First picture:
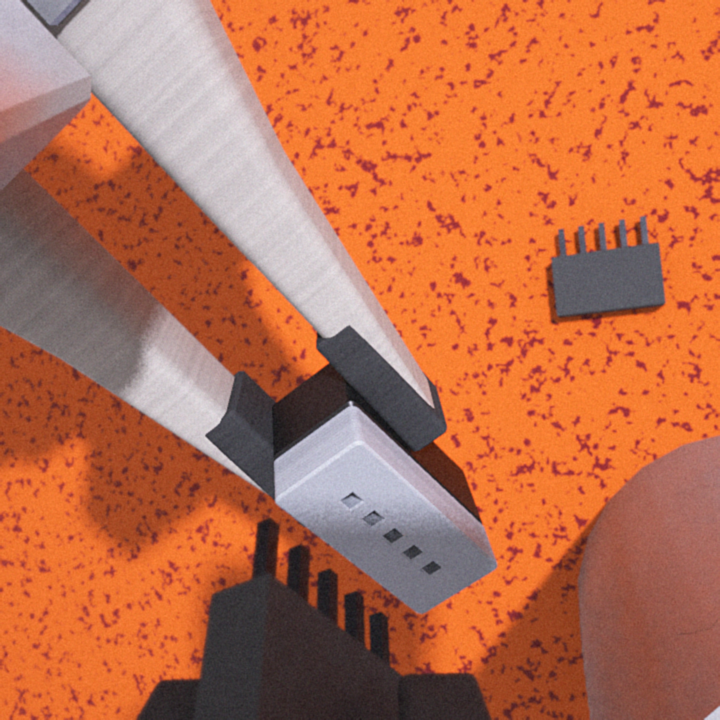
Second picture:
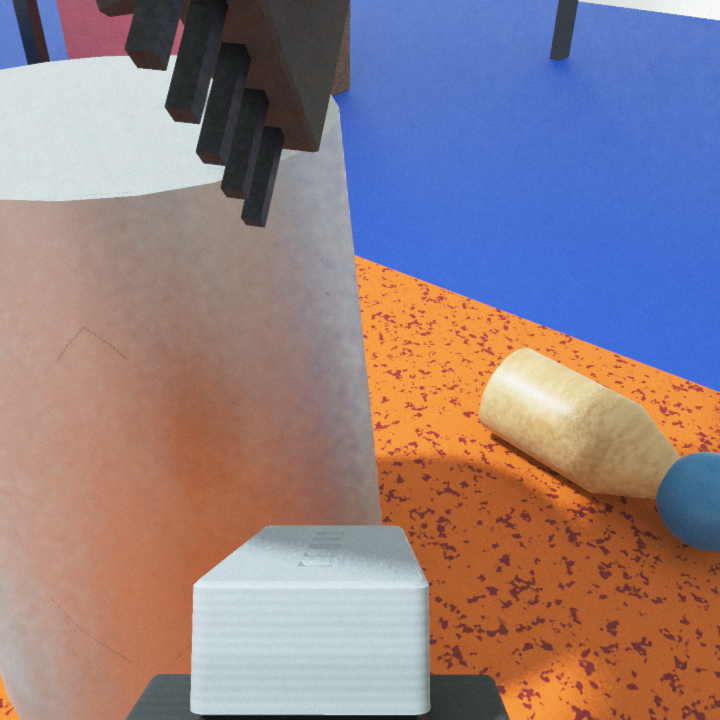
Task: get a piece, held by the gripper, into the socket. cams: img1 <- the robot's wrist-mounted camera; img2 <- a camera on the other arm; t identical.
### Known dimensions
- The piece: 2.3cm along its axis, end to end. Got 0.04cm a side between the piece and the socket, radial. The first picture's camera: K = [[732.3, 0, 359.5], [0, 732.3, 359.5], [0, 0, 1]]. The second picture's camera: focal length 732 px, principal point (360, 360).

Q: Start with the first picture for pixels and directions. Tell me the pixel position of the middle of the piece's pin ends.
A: (327, 573)
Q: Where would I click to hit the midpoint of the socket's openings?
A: (393, 537)
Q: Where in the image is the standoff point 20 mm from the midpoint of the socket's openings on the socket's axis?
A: (418, 651)
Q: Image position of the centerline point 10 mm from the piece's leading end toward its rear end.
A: (326, 670)
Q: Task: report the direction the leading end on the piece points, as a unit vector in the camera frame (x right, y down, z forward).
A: [-0.02, -0.67, 0.74]
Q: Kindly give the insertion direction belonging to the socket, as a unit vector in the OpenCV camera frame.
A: [-0.12, -0.53, 0.84]
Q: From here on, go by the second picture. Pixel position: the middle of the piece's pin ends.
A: (211, 159)
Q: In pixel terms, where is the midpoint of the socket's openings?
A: (324, 546)
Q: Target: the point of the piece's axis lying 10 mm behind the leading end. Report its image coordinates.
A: (244, 15)
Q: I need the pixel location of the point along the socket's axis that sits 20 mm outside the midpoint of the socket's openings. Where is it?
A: (325, 331)
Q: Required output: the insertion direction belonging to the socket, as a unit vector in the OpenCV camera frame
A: [0.00, 0.99, -0.12]
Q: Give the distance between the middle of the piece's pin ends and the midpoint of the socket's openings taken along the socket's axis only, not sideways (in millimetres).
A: 27
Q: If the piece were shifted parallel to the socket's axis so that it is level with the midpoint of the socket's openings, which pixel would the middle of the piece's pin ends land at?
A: (200, 606)
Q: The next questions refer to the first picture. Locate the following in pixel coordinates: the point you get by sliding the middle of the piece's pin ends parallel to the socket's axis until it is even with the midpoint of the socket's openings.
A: (310, 417)
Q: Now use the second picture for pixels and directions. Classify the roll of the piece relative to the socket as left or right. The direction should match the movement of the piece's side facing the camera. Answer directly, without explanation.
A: Left
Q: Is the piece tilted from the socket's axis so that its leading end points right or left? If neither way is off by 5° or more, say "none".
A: Left
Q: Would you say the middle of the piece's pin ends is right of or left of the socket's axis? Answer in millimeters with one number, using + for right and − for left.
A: -9
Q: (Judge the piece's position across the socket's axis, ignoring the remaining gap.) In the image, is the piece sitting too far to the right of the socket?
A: No
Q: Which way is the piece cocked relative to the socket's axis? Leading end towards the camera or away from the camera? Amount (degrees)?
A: 2° towards
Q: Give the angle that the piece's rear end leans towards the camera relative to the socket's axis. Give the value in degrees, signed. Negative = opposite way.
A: -2
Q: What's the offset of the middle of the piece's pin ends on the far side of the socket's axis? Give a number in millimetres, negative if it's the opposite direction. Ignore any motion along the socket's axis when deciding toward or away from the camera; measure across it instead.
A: -25
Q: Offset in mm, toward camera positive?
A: 25 mm
